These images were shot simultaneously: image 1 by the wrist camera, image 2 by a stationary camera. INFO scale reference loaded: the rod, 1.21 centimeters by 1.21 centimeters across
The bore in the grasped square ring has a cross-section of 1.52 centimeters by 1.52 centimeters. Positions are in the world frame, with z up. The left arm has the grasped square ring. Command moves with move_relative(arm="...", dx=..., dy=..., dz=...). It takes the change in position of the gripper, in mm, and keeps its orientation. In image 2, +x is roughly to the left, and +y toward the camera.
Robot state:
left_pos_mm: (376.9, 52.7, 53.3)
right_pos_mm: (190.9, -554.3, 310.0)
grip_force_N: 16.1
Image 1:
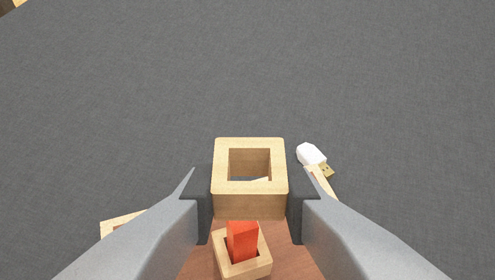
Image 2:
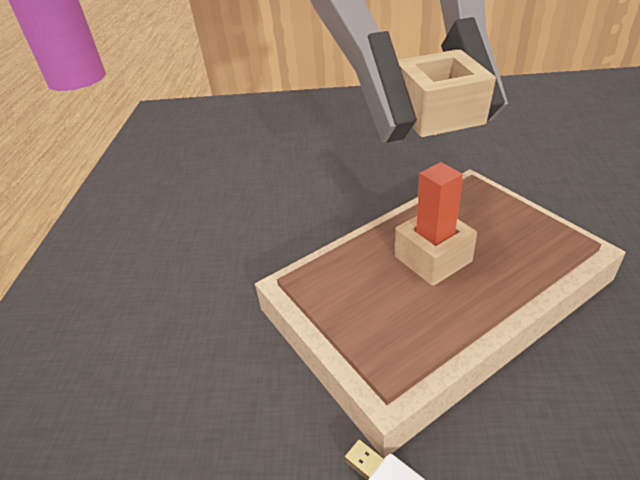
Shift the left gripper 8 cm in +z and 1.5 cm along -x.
move_relative(arm="left", dx=-15.0, dy=0.0, dz=80.0)
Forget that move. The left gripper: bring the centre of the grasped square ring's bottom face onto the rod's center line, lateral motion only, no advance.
move_relative(arm="left", dx=-3.0, dy=0.7, dz=0.0)
